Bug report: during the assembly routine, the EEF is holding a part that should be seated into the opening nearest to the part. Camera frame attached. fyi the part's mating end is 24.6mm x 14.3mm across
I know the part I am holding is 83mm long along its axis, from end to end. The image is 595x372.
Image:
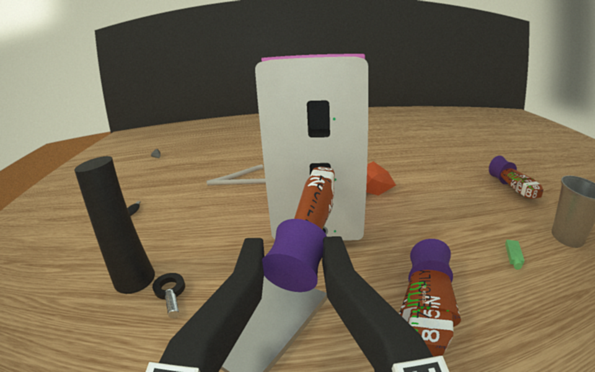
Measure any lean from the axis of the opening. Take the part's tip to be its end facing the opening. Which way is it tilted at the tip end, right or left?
right

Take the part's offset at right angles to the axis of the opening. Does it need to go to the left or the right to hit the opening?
left

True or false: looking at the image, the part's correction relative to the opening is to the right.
False

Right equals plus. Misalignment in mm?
3.8 mm

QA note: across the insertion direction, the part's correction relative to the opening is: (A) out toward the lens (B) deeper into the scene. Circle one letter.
B

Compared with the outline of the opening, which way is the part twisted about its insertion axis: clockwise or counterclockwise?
It's twisted clockwise.

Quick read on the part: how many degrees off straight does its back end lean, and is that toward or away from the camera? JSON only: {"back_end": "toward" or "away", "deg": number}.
{"back_end": "away", "deg": 12}
